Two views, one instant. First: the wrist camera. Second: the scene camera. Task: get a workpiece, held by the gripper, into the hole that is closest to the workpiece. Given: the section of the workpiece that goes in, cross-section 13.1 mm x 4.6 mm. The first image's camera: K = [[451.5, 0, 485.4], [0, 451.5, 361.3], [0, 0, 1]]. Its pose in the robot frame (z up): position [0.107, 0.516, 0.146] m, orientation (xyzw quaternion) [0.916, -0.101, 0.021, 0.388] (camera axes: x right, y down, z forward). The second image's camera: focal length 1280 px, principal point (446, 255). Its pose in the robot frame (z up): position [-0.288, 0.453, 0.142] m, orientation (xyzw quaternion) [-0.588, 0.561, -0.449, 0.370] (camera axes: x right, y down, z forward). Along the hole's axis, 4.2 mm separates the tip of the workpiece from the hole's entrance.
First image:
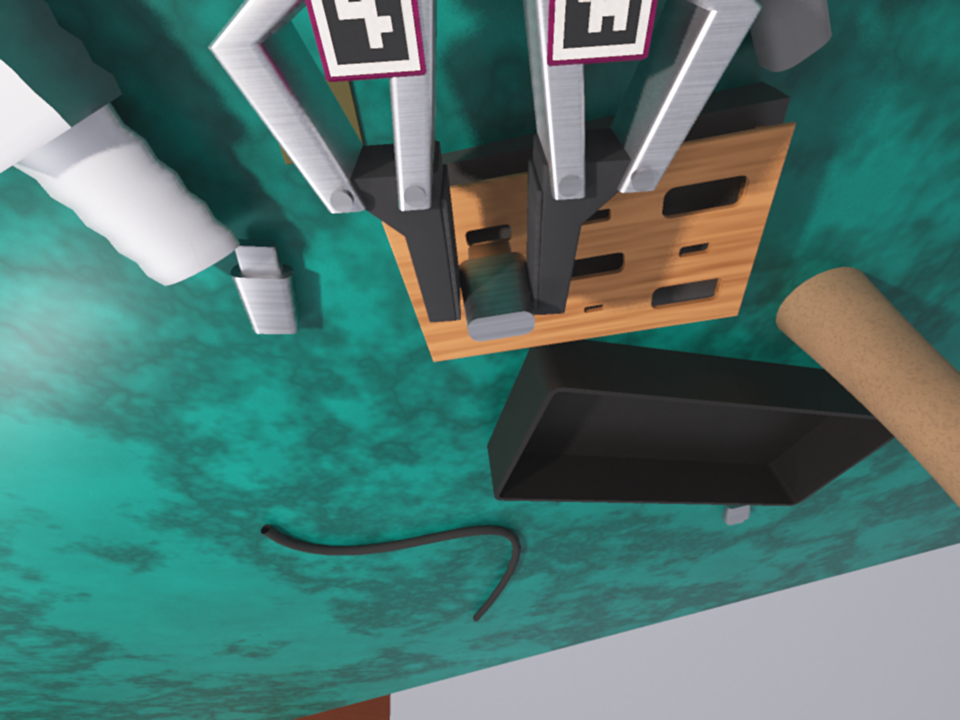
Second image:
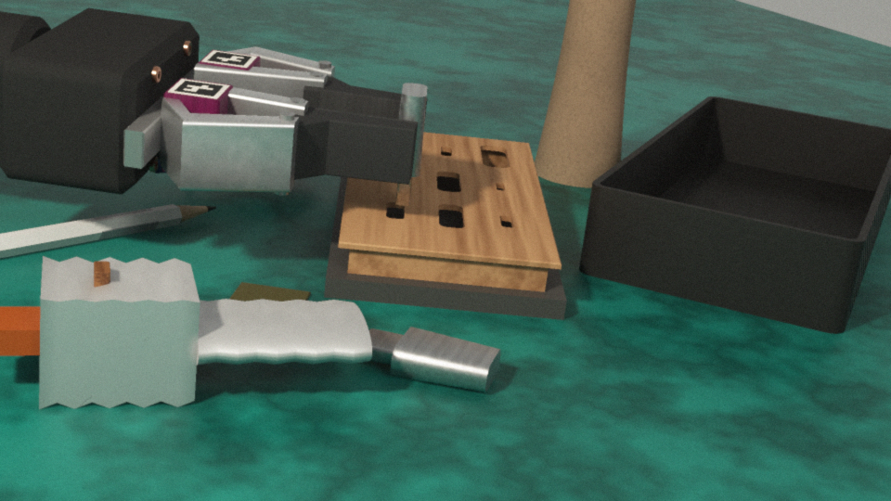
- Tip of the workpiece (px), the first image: (489, 249)
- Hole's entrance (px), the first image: (488, 235)
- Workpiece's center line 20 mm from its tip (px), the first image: (495, 287)
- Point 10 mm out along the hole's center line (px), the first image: (490, 253)
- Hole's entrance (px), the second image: (395, 210)
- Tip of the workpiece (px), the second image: (403, 199)
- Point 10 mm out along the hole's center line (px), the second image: (398, 181)
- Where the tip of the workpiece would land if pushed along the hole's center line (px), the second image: (401, 211)
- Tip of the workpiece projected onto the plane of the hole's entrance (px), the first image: (488, 241)
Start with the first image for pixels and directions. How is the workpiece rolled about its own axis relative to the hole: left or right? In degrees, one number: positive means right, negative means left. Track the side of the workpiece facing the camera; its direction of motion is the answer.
1.9
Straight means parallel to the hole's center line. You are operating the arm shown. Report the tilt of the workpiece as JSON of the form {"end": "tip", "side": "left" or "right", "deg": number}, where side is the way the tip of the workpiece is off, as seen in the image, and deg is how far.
{"end": "tip", "side": "left", "deg": 2.1}
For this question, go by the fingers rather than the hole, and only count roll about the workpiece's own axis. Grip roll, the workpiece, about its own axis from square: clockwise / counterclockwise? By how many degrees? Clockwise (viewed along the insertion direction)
4.9° counterclockwise
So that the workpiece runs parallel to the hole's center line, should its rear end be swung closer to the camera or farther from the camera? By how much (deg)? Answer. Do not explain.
0.3° farther
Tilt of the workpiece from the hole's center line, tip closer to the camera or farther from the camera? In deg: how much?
0.3° farther
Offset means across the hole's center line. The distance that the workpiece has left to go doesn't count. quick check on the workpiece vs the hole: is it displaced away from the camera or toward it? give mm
away from the camera, 2 mm
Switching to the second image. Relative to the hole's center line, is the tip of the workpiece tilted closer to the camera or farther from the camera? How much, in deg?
2.1° closer
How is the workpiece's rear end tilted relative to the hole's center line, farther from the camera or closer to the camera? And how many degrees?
2.1° farther
